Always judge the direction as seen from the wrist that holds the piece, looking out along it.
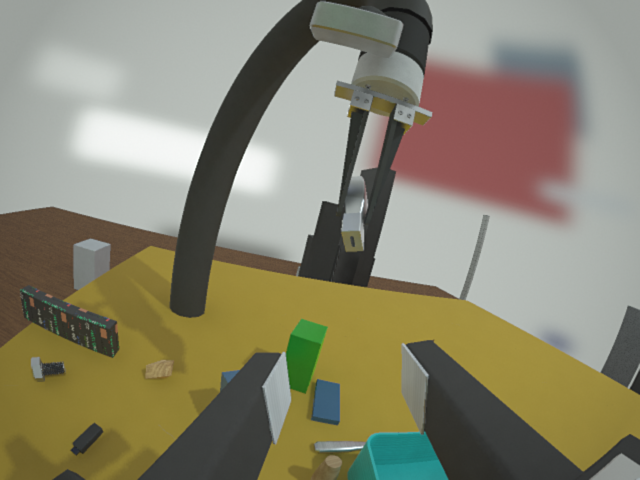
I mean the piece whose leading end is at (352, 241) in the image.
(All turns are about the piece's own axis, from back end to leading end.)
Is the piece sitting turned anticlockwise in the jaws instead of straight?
no
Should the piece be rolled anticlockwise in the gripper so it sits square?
yes
